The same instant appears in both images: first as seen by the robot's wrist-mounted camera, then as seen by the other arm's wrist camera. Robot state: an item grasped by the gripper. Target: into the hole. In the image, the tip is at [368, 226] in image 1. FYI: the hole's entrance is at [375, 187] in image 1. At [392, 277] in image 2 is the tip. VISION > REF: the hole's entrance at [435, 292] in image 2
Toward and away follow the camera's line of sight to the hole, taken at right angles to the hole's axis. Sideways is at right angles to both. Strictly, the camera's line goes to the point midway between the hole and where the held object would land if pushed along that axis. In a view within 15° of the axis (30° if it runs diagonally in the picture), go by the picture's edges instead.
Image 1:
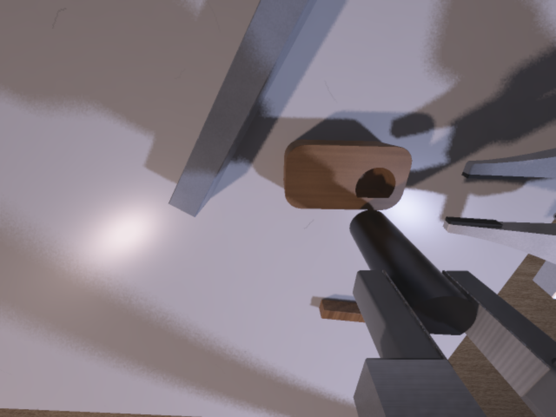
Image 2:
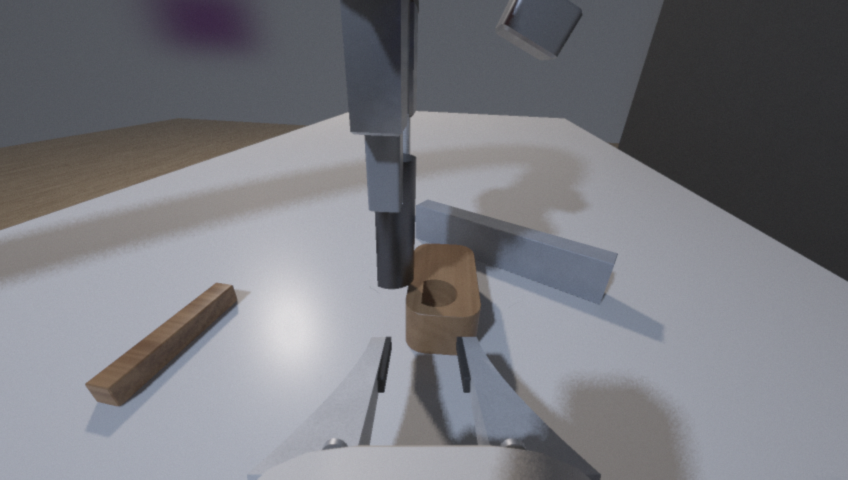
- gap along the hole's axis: 6.9 mm
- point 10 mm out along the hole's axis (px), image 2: [436, 277]
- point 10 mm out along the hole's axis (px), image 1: [383, 192]
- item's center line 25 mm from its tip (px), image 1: [385, 249]
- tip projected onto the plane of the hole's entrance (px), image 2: [392, 287]

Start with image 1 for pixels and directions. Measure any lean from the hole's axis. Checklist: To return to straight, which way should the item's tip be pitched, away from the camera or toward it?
The tip should be pitched 2° toward the camera.

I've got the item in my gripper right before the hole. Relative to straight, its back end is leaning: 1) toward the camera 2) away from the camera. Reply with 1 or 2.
1
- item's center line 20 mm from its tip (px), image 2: [392, 245]
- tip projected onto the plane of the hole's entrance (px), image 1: [364, 221]

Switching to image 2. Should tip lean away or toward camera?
away

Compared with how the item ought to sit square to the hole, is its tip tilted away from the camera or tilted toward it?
Toward it
